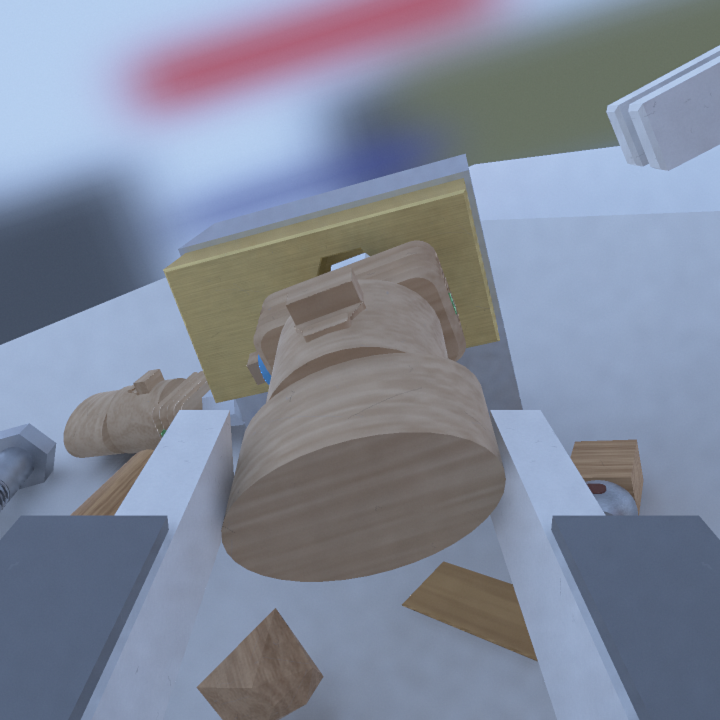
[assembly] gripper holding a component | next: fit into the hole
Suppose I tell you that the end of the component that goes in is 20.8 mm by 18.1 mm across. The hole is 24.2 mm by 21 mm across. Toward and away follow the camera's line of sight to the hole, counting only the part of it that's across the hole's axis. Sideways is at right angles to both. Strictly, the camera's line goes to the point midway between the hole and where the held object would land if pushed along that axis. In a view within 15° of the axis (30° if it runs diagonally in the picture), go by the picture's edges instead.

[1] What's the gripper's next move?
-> Tilt the component's tail end 8.5° to the left and 4.3° nearer to the camera, pivoting on its tip. Roll it 5.4° clockwise, as seen from its tail end. Move the component 0.24 cm to the left and 0.43 cm further from the camera. Then guide it straight in.
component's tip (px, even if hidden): (359, 284)
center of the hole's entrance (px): (350, 286)
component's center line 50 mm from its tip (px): (359, 372)
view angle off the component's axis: 24.0°
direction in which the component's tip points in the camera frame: [0.00, -0.50, 0.87]
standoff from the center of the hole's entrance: 0.79 cm
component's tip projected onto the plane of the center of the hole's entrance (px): (362, 276)
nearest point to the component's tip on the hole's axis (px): (347, 294)
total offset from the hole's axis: 0.49 cm
